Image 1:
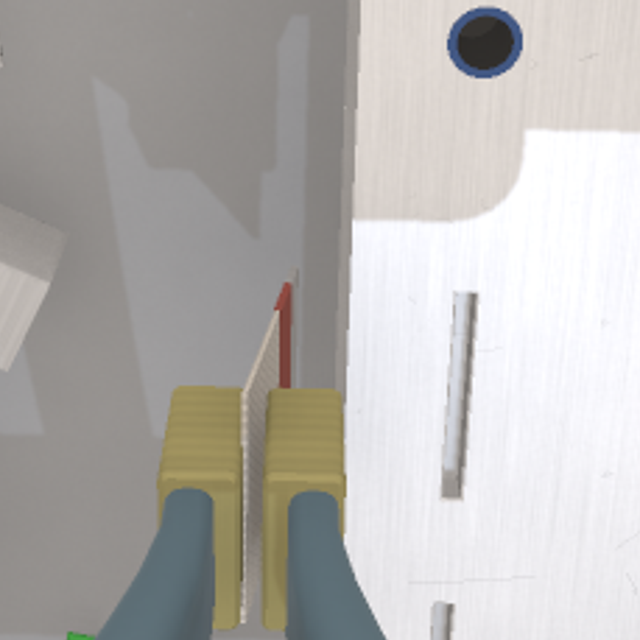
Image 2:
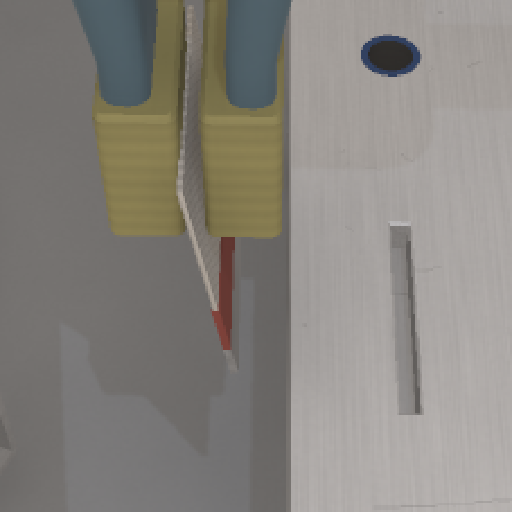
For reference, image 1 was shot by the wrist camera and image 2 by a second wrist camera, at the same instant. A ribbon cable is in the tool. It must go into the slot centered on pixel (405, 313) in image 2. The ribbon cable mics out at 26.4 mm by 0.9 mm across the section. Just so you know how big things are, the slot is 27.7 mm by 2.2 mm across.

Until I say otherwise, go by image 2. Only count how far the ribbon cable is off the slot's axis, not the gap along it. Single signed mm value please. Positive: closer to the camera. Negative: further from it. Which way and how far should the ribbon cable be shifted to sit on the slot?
2.7
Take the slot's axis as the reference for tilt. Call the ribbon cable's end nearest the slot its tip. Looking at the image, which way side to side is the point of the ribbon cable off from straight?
Right
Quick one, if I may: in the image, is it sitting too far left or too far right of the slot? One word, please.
left
